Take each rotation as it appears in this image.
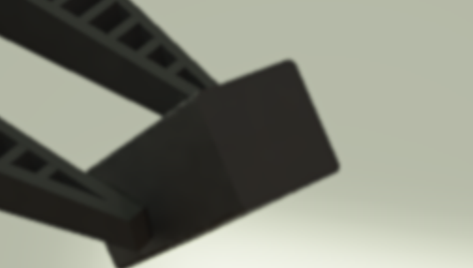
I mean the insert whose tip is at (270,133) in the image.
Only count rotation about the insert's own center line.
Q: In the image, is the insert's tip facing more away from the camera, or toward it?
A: Toward

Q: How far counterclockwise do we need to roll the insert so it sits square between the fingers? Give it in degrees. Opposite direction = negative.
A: 16
